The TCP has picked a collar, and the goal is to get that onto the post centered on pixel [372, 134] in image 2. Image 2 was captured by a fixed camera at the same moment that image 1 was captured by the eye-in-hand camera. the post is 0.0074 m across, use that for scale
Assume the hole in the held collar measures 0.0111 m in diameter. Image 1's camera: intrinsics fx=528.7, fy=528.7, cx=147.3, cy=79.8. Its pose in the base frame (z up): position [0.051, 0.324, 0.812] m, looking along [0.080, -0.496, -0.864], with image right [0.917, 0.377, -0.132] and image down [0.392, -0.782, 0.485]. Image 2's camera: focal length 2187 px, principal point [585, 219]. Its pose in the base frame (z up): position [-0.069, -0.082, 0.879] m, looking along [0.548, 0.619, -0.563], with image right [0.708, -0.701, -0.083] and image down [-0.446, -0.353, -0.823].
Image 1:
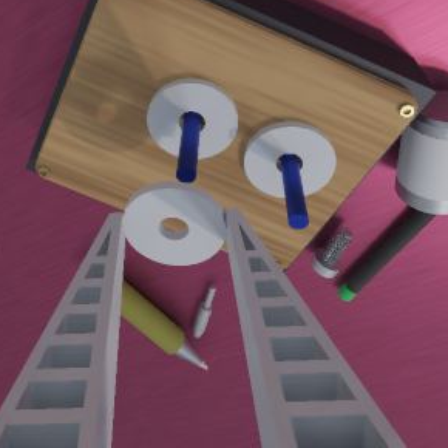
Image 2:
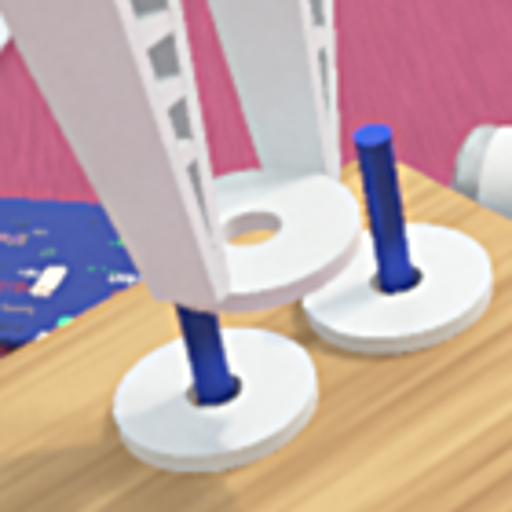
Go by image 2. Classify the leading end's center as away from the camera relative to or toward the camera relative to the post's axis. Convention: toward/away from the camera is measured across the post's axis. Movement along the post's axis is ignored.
Toward

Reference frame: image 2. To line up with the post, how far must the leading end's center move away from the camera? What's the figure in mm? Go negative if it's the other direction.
38

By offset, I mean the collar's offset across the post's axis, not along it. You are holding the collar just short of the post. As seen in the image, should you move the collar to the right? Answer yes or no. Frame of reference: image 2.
Yes
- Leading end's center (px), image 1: [174, 220]
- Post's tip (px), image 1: [298, 222]
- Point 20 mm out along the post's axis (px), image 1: [305, 265]
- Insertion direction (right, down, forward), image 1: [0.13, -0.49, 0.86]
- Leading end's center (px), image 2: [254, 248]
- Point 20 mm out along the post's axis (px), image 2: [357, 42]
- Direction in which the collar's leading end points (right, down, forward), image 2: [0.08, 0.82, 0.56]
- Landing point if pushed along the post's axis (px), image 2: [259, 268]
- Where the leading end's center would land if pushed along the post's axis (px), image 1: [175, 212]

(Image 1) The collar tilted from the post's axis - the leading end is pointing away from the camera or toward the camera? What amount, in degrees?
0.0 degrees
